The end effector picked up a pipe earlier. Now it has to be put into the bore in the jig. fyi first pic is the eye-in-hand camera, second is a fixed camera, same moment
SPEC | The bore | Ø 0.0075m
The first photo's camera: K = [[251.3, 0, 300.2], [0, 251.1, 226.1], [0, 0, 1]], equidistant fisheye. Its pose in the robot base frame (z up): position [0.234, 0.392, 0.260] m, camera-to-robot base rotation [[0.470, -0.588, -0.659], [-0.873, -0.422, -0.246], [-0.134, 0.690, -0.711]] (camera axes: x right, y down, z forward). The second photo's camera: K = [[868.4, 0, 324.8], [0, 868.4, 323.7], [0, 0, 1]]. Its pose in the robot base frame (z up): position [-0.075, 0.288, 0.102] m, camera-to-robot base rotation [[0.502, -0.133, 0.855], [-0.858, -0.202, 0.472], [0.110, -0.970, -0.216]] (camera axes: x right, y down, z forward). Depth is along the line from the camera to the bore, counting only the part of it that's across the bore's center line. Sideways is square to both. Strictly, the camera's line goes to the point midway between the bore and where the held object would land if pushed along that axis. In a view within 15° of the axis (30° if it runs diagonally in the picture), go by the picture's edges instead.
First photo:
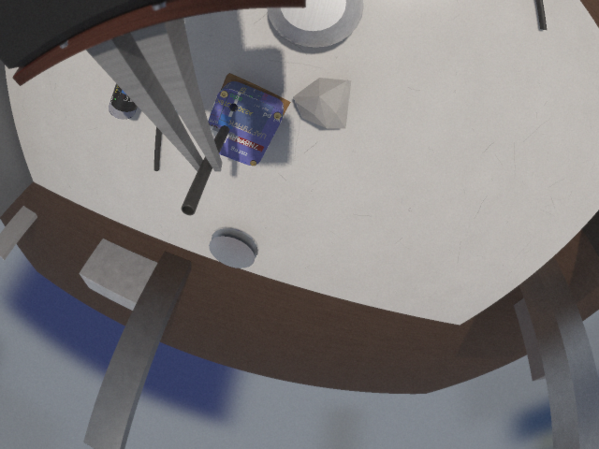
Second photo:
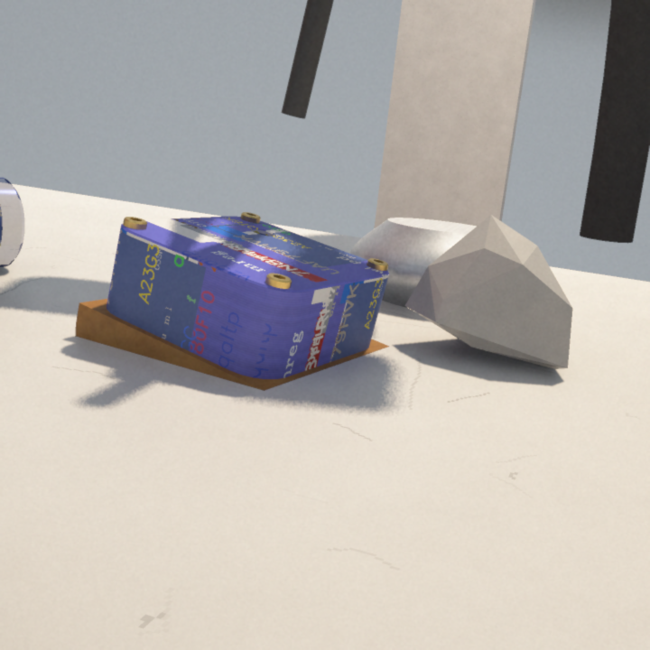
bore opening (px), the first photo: (233, 107)
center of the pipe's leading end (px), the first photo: (224, 129)
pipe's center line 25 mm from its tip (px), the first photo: (215, 148)
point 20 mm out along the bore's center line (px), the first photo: (227, 117)
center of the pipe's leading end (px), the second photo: (293, 115)
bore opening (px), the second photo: (262, 232)
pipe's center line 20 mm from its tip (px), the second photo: (309, 44)
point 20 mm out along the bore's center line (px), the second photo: (277, 167)
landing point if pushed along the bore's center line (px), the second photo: (265, 234)
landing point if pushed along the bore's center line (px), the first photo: (235, 110)

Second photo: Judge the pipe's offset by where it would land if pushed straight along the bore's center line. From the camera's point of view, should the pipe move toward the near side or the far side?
Toward the far side.

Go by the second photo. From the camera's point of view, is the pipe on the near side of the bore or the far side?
The near side.

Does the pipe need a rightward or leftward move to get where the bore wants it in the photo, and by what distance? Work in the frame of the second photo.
Leftward, 1.1 mm

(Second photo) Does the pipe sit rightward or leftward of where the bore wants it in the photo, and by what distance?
Rightward, 1.1 mm
